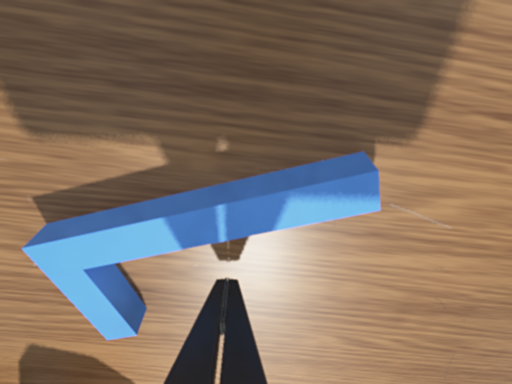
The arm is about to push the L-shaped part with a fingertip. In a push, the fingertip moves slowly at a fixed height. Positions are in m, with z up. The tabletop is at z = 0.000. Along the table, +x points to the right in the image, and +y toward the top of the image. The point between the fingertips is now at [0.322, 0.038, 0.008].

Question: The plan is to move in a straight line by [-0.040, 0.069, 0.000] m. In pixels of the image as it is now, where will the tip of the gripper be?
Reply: [63, 107]

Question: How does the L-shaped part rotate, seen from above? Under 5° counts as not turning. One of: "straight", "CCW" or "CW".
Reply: CCW

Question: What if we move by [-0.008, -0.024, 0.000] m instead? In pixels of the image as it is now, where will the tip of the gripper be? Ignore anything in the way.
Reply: [212, 320]

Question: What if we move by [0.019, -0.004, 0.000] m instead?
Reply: [274, 289]

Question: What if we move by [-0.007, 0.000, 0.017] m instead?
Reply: [202, 324]

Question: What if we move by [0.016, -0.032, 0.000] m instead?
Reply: [265, 331]

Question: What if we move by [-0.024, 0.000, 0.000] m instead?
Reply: [165, 283]
